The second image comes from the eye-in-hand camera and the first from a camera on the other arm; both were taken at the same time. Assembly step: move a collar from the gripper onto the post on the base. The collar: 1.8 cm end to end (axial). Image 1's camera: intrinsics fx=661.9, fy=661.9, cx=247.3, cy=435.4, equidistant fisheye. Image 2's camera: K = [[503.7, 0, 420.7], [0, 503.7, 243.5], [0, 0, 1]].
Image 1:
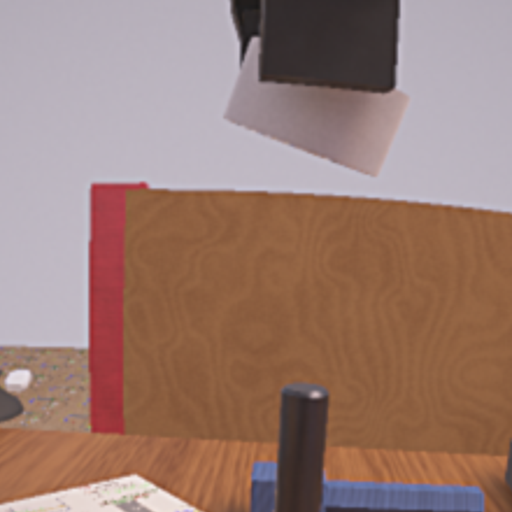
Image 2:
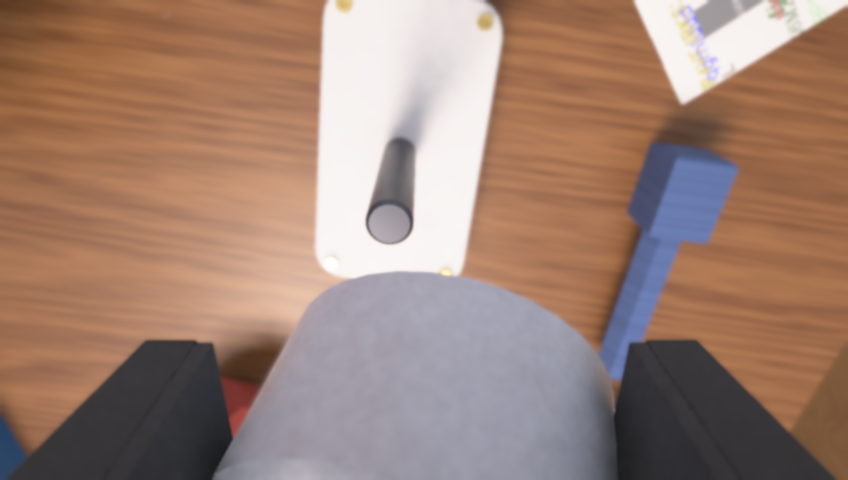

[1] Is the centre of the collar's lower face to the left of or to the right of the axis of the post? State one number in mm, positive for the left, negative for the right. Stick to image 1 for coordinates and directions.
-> 3
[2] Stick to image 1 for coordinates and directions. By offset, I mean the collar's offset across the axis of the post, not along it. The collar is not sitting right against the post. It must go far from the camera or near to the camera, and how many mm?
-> Near to the camera, by 8 mm.
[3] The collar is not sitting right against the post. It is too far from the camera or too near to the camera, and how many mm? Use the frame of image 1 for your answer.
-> Too far from the camera, by 8 mm.
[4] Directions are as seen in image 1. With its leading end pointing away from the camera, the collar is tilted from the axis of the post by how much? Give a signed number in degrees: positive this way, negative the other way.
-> 11
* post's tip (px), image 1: (305, 387)
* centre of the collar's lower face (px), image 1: (300, 145)
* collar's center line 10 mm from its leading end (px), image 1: (318, 101)
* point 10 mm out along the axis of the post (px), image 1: (308, 338)
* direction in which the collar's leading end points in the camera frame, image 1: [-0.34, 0.82, 0.47]
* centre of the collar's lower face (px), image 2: (445, 383)
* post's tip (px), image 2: (389, 224)
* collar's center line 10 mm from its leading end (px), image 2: (423, 474)
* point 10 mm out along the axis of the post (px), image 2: (386, 245)
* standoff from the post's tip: 49 mm
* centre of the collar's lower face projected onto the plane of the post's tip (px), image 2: (434, 215)
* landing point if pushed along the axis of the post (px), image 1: (289, 377)
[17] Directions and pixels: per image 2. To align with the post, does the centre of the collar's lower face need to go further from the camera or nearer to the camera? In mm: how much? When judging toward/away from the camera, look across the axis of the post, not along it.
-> further, 2 mm
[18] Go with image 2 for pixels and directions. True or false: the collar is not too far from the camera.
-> True
